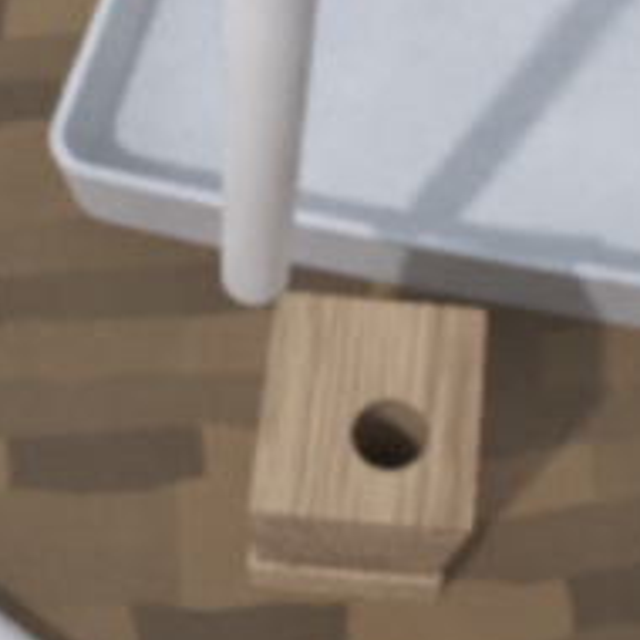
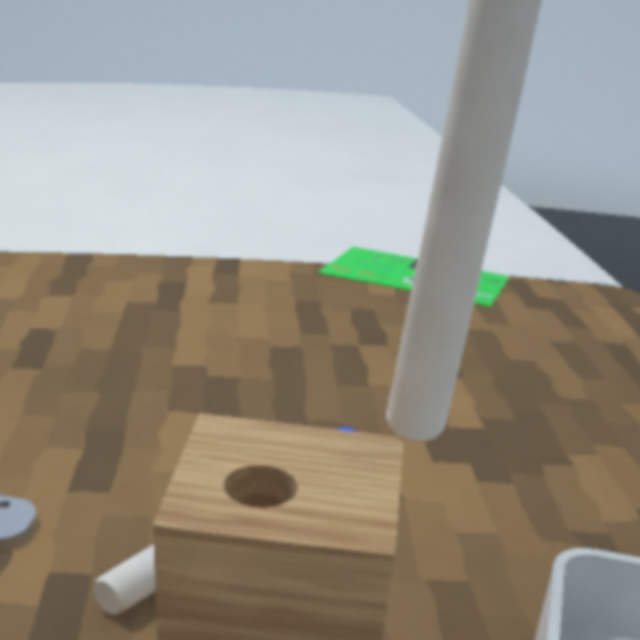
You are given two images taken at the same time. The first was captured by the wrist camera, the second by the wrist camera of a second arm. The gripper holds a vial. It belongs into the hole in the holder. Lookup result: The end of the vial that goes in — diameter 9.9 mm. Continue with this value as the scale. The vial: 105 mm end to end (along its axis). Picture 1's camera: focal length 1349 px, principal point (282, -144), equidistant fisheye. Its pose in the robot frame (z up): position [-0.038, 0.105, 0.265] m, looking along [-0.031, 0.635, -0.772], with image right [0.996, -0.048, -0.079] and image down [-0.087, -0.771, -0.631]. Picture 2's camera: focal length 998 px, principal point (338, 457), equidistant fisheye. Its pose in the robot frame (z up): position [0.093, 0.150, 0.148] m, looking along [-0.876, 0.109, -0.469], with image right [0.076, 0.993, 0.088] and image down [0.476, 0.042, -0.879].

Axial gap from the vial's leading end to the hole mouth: 0.5 mm

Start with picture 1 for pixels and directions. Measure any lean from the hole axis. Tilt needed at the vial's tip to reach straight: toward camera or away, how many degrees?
Away, 3.8°

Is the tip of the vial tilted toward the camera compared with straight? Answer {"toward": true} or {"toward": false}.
{"toward": true}
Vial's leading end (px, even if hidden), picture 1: (254, 277)
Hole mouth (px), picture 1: (389, 434)
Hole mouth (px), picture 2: (260, 485)
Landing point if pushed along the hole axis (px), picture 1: (254, 278)
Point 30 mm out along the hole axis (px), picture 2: (269, 299)
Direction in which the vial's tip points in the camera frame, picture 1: [-0.04, 0.67, 0.74]

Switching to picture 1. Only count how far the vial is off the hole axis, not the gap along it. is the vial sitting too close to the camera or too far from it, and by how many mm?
too far from the camera, 22.6 mm

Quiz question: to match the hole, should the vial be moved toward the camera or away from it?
Toward it

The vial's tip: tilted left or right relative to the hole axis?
Left

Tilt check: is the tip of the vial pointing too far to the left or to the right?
left

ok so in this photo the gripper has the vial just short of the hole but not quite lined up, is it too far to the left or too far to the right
too far to the left
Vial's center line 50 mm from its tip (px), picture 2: (477, 136)
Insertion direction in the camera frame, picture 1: [0.00, 0.63, 0.78]
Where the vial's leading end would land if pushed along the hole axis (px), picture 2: (414, 427)
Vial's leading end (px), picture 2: (414, 425)
